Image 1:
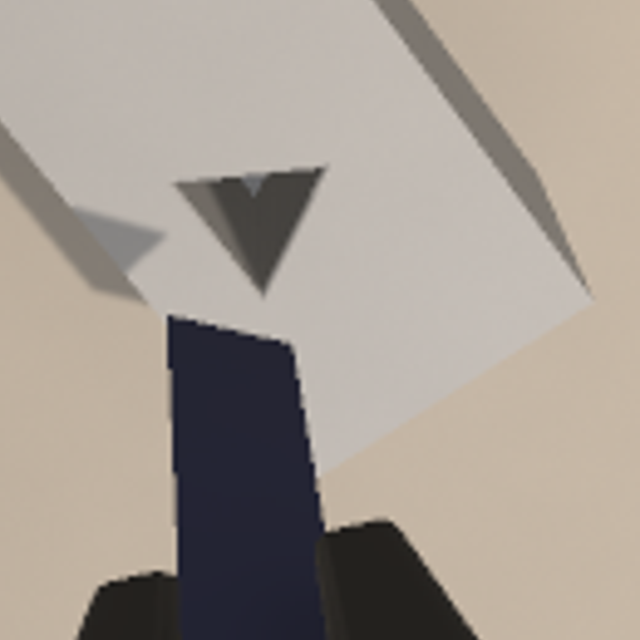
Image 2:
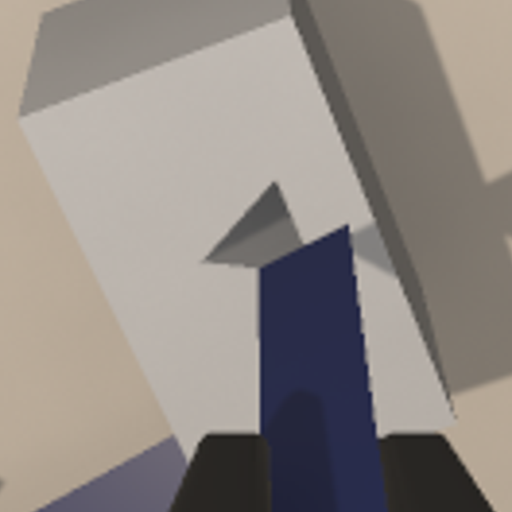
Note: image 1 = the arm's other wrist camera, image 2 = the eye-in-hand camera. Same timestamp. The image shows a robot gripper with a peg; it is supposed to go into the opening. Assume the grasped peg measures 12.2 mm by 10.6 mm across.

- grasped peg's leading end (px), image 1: (219, 360)
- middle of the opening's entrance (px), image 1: (253, 217)
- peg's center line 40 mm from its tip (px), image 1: (242, 599)
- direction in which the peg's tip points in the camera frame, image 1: [-0.01, -0.36, 0.93]
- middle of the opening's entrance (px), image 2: (265, 241)
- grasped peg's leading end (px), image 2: (317, 268)
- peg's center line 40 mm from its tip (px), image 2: (335, 468)
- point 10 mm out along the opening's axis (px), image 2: (268, 280)
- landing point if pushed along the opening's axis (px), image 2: (307, 198)
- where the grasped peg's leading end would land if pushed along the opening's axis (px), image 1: (217, 284)

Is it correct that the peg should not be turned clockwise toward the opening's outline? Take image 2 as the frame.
Yes

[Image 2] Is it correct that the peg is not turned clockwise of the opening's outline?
No

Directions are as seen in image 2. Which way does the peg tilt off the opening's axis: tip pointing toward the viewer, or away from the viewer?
away

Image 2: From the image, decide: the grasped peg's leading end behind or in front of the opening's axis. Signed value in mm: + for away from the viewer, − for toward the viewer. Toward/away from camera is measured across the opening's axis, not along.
-5.5

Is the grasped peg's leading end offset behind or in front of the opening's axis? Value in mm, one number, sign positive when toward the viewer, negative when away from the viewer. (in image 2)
5.5

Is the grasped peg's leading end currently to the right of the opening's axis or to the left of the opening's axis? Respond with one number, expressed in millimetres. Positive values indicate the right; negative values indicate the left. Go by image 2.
6.0
